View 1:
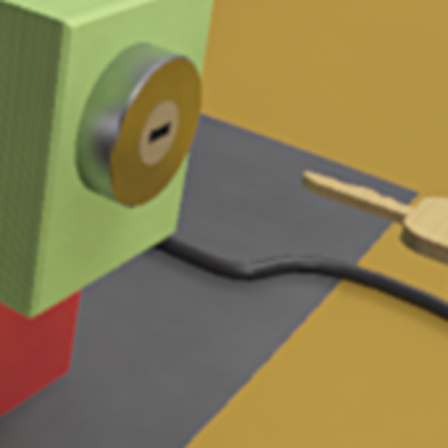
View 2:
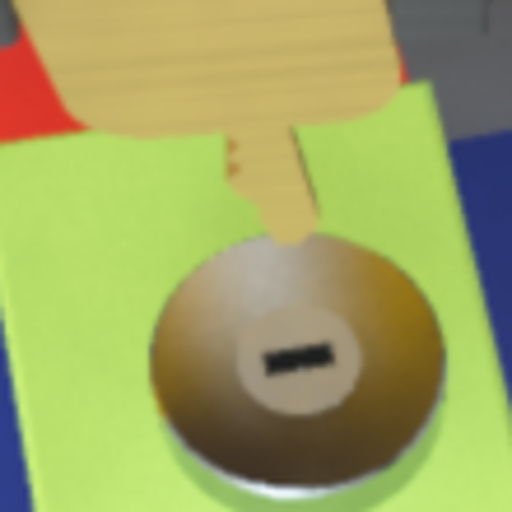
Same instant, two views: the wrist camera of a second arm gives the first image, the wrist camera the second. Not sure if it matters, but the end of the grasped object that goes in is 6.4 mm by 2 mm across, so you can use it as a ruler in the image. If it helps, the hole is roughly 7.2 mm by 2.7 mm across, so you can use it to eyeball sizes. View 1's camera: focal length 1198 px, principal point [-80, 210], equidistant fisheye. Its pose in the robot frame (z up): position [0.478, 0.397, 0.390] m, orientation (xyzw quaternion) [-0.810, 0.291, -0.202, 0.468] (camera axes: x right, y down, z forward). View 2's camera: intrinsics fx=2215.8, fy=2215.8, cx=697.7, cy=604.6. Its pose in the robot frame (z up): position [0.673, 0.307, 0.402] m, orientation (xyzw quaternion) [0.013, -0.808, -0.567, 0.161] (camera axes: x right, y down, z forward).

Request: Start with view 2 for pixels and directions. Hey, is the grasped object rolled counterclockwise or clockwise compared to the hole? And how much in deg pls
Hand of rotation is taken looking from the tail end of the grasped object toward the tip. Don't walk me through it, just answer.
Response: 8° clockwise
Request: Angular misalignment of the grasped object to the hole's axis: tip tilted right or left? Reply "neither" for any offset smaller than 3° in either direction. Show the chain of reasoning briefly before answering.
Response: Tip at [288, 234]
30 mm back along its center line: [222, 47]
If it were straight, that would be at [270, 38]
The difference has a component of 47.9 px left
At about 13.33 px/mm, that's 47.9 / 13.33 = 3.6 mm
Its tail end leans asin(3.6 / 30) = 7° that way, so its tip points right
So: Right
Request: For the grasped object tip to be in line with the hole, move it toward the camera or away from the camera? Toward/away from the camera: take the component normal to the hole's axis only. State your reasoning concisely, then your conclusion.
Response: View 2: tip at [288, 234], hole at [298, 359]
View 1: tip at [303, 178], hole at [159, 132]
Let g be the gap along the axis, d the offset away from view 2's camera, and s the offset to the right in view 2
s ≈ 0.1 mm
In view 2 it looks 11.0 mm out along the axis: 0.44 g + 0.9 d = 11.0
In view 1 it looks 26.2 mm out along the axis: 0.89 g + 0.16 d - 0.43 s = 26.2
Solving: g = 29.9 mm, d = -2.4 mm
So: Away
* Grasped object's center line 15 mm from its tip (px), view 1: [383, 206]
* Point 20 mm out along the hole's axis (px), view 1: [251, 171]
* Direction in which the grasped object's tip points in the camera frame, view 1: [-0.80, -0.33, 0.51]
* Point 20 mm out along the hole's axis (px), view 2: [290, 263]
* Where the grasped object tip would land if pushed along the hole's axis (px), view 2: [301, 381]
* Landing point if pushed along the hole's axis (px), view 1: [162, 119]
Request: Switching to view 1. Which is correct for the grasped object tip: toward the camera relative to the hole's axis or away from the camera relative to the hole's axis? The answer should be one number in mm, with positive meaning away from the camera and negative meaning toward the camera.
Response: -1.0
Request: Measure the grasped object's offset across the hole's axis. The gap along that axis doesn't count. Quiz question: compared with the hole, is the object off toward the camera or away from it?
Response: Toward it
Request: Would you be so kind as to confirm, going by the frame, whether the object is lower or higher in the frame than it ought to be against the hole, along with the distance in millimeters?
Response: Higher, 2.4 mm
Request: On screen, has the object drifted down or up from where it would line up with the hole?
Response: Up
